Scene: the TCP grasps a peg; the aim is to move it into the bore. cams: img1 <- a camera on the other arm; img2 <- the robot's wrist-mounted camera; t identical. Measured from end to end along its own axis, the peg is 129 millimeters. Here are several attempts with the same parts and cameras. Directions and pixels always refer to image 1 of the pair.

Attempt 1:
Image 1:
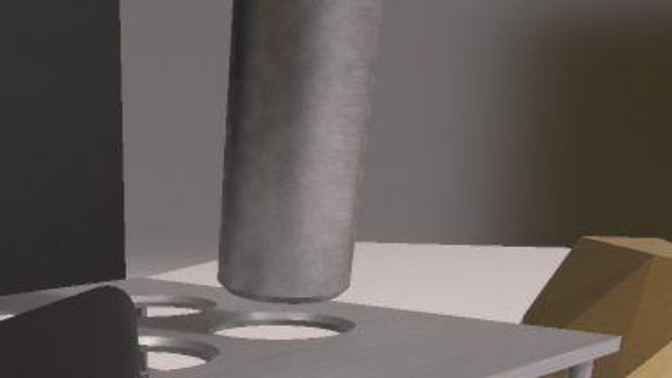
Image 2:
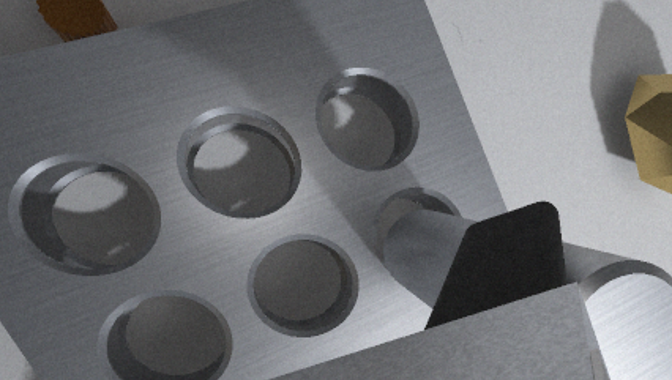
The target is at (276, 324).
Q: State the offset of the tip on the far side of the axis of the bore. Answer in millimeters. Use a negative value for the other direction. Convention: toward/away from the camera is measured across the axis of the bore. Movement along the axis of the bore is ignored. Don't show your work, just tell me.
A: -6
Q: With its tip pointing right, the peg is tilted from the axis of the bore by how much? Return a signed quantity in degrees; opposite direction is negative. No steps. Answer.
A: -3
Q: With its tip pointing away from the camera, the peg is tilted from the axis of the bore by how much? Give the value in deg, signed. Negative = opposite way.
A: 6

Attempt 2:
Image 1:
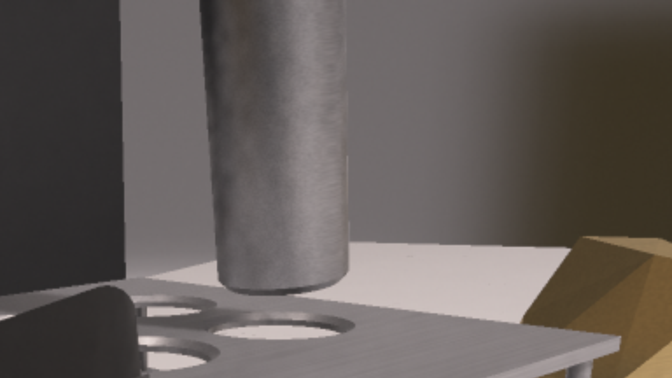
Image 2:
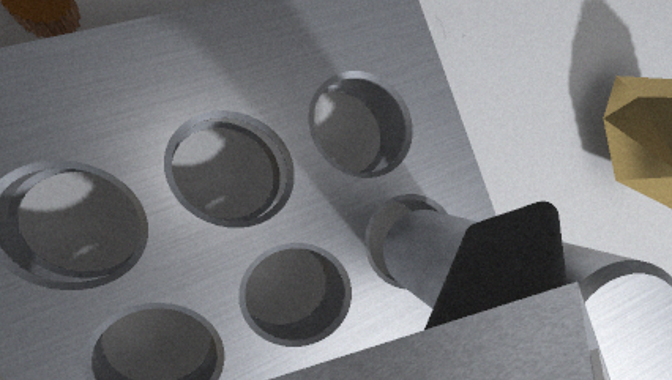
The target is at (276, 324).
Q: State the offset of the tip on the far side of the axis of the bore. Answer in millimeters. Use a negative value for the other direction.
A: -2
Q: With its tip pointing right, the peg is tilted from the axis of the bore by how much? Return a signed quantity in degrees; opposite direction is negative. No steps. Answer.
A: 4
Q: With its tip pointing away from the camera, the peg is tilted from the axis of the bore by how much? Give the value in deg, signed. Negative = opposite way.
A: 5

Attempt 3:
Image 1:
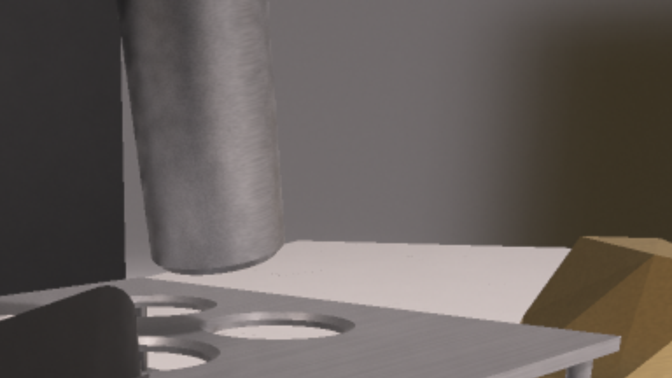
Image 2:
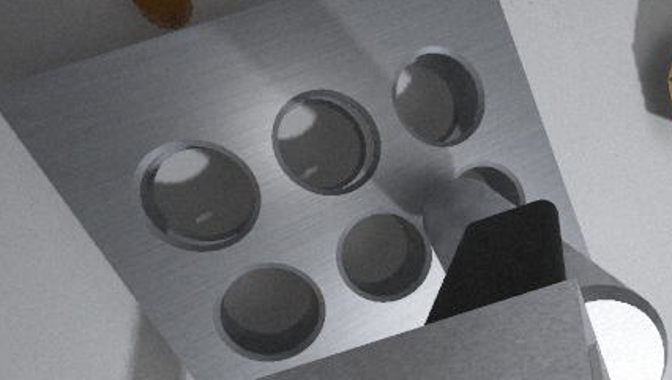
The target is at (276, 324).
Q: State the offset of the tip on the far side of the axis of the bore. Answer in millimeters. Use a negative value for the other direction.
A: -9
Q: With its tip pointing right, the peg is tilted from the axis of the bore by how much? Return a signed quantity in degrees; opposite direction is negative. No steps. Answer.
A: 6
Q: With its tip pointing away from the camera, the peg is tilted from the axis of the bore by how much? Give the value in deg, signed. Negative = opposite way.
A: 10

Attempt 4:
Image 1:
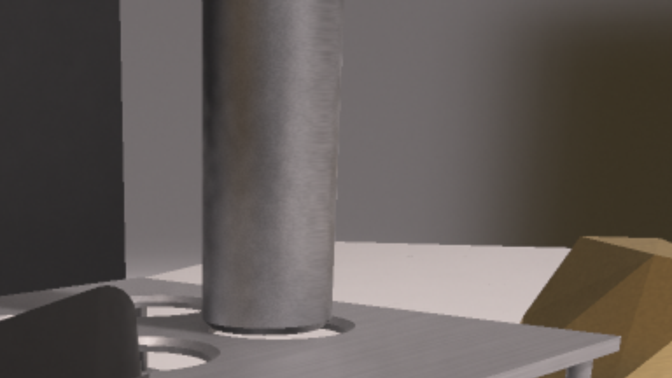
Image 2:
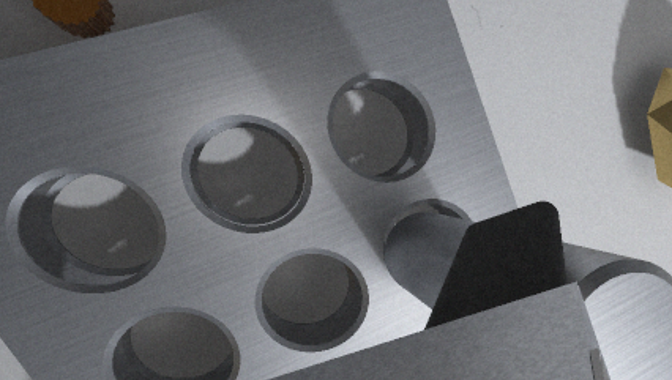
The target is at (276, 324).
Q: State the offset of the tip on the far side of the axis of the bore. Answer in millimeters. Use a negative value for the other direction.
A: -3
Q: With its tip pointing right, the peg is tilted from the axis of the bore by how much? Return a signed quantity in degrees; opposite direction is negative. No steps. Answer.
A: 0
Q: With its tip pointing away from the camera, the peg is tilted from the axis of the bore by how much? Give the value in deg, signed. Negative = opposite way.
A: 0

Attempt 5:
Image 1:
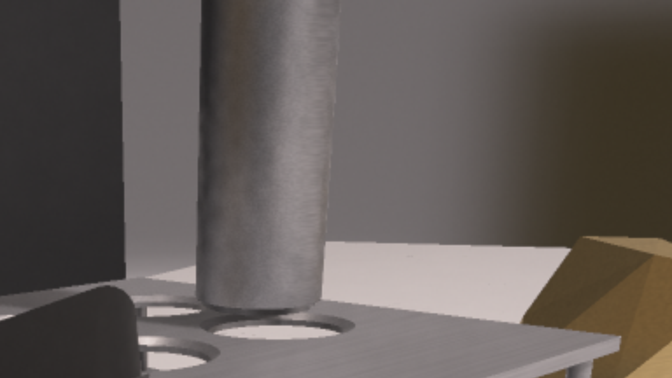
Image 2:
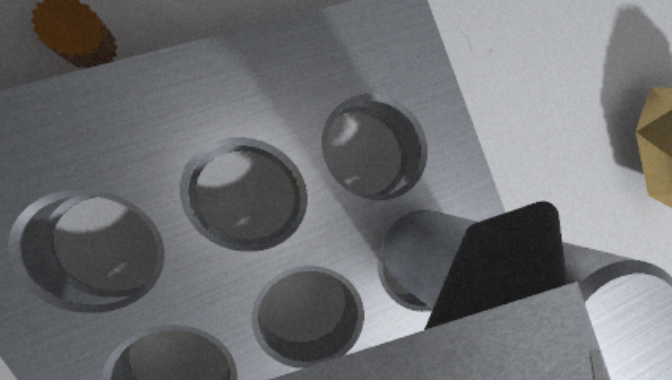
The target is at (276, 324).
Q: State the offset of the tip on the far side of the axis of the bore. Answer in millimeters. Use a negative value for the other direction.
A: 4
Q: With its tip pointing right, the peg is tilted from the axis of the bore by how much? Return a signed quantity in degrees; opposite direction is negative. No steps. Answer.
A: -1
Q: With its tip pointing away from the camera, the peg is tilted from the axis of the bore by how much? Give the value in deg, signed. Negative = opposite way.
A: 3

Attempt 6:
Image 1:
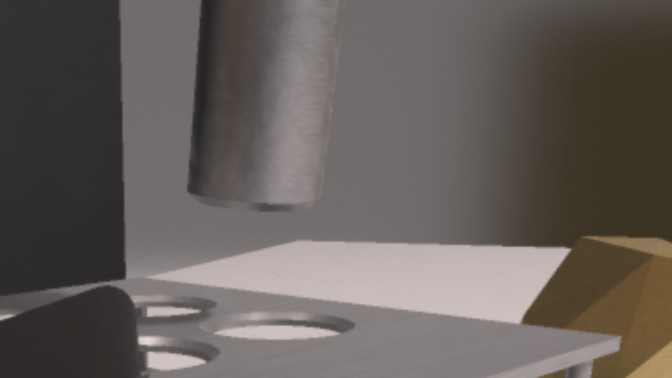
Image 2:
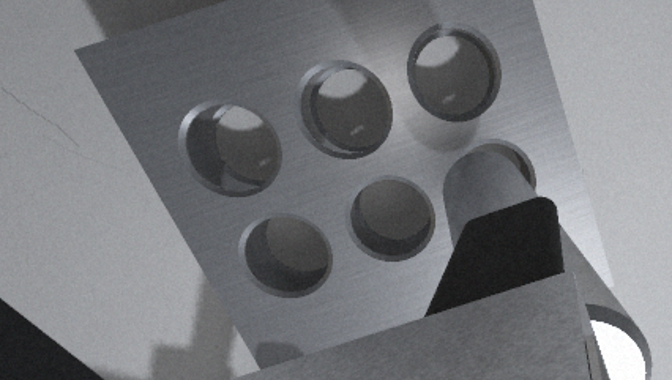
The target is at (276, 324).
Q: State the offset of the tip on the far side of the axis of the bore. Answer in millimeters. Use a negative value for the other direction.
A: -2
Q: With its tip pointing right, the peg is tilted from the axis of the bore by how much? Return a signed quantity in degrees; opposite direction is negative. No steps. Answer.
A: -5
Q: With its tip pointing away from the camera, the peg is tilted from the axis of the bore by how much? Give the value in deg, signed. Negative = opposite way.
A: 4
